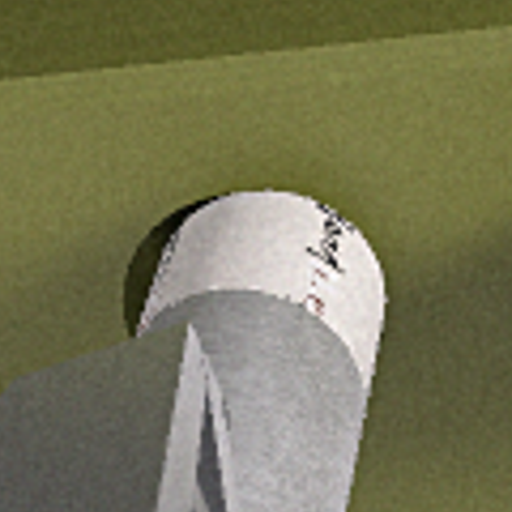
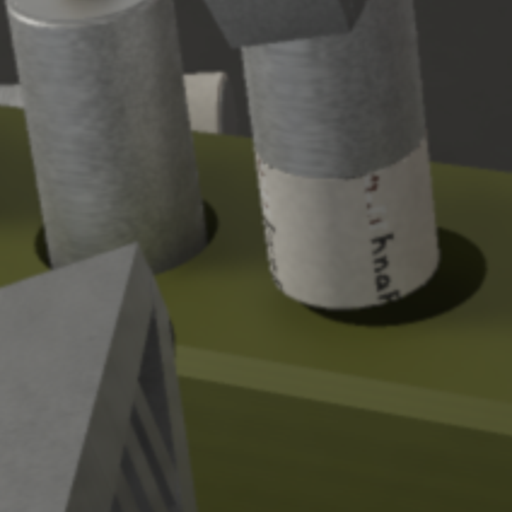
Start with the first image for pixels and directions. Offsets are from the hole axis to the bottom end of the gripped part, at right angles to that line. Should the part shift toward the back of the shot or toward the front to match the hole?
Toward the back
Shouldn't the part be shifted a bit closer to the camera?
No
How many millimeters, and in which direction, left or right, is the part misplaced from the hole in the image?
0.8 mm, right
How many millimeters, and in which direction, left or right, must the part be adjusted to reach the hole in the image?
0.8 mm, left
